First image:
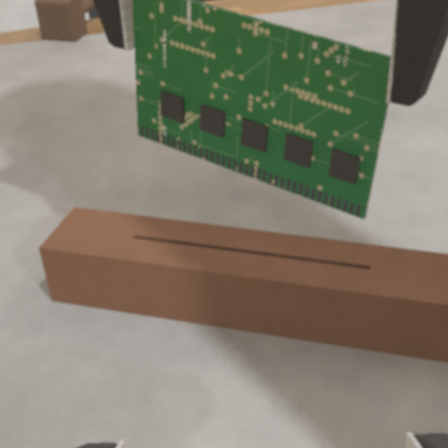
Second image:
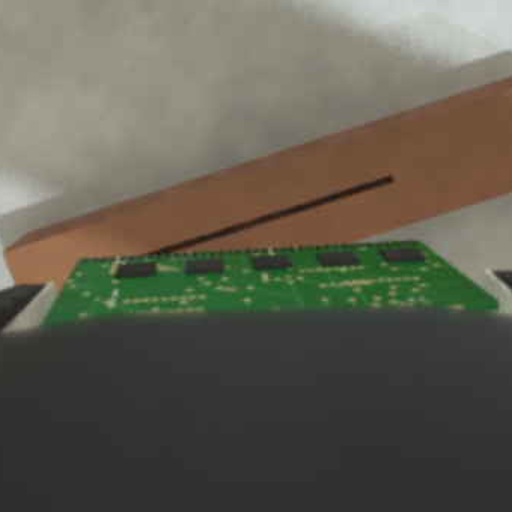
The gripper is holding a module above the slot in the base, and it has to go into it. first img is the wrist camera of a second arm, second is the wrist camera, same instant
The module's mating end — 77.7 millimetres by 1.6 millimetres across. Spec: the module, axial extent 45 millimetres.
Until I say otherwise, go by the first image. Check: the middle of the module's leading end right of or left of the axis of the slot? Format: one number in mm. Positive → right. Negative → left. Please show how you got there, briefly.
Leading end at (245, 174), slot at (247, 251)
Gap along the axis ≈ 27.3 mm
Pushed straight in, it lands at (247, 251)
Its miss has a component of 0.1 px left
Scale that way ≈ 3.14 px/mm
Offset = 0.1 / 3.14 = 0.0 mm
Answer: 0.0

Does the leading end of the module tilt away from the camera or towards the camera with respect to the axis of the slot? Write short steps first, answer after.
If it were straight, the module would be seen about 62° from end-on
It's seen about 60° from end-on
Its rear end leans 62 - 60 = 2° towards the camera, so its leading end points away from the camera
Answer: away

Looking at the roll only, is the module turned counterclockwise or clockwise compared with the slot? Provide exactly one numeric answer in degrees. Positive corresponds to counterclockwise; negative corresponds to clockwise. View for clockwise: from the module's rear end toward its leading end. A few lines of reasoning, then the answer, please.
Across its leading end, its midline runs from (143, 136) to (359, 216)
Matched to the slot, that would run from (126, 150) to (369, 198)
So it's rolled about 16° clockwise
Answer: -16

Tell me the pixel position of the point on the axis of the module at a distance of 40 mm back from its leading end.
(254, 36)

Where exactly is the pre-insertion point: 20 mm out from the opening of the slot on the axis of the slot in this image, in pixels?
(245, 195)

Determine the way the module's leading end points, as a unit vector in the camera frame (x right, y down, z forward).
[-0.07, 0.74, 0.67]

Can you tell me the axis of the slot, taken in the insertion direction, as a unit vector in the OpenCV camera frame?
[0.02, 0.76, 0.65]

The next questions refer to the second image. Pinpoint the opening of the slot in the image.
(252, 223)

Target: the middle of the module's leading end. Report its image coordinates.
(252, 252)

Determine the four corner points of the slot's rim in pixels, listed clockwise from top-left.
(118, 262), (387, 176), (389, 183), (121, 268)

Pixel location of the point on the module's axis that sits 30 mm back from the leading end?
(265, 293)

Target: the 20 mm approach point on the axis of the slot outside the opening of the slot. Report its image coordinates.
(252, 243)

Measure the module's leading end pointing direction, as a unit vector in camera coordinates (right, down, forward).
[-0.09, -0.16, 0.98]

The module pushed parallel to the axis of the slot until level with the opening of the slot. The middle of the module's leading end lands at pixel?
(253, 223)

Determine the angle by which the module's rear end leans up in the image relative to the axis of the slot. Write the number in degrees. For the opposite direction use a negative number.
+1

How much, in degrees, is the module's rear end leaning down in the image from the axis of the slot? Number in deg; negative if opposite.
-1
